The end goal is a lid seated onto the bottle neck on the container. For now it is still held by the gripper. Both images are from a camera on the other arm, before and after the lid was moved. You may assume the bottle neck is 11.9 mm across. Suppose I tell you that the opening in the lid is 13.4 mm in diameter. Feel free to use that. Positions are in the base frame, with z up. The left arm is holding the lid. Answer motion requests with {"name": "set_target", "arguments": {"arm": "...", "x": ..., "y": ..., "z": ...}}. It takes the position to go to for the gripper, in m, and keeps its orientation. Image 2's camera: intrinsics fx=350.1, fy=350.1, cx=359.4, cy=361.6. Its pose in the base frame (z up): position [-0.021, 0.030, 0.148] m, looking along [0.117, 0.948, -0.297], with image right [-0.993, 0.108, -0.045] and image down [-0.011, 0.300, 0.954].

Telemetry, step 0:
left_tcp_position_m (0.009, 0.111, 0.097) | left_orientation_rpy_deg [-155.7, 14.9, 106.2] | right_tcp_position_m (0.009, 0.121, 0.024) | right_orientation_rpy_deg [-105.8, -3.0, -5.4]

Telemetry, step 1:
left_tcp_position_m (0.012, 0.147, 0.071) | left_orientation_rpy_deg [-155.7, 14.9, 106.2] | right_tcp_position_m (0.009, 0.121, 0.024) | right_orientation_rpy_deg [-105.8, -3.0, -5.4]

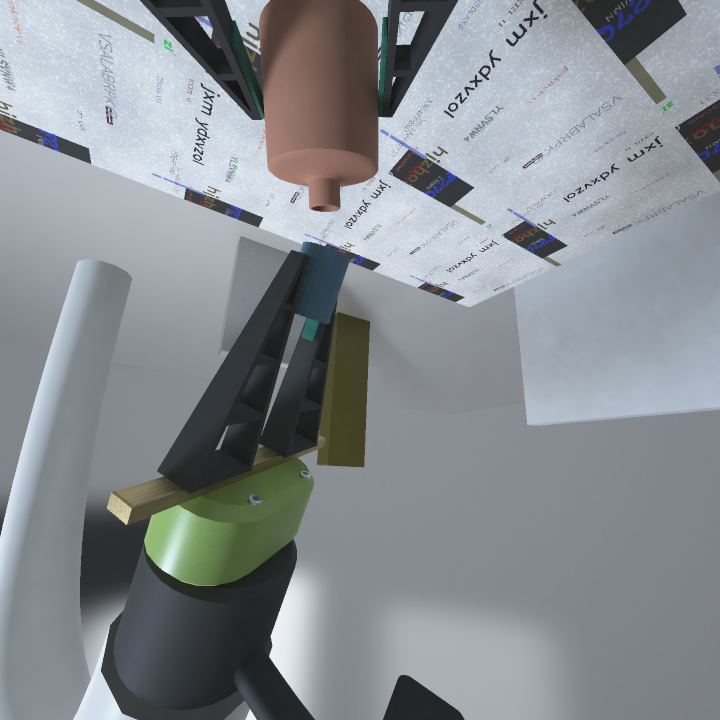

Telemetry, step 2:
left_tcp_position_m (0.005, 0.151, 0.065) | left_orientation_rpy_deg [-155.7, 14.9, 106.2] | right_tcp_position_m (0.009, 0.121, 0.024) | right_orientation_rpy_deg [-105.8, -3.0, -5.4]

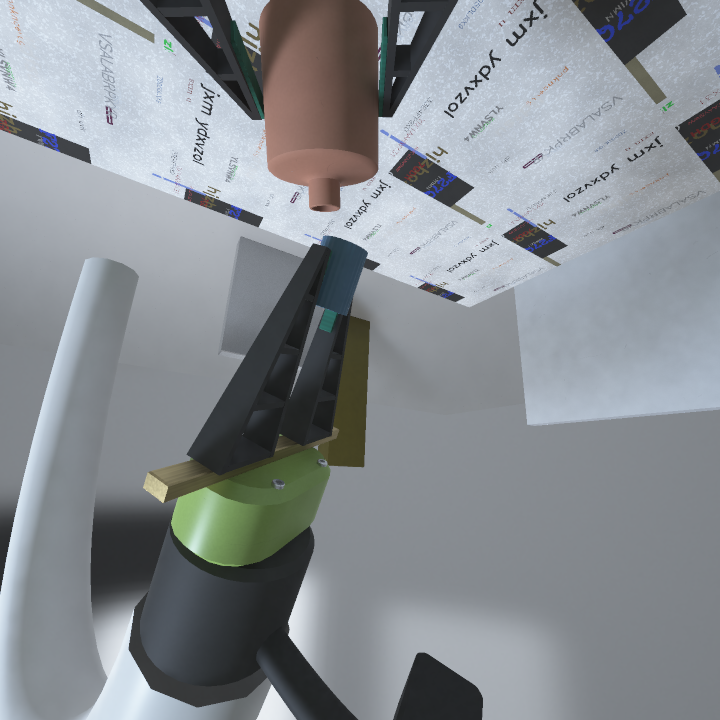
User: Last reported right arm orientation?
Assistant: [-105.8, -3.0, -5.4]
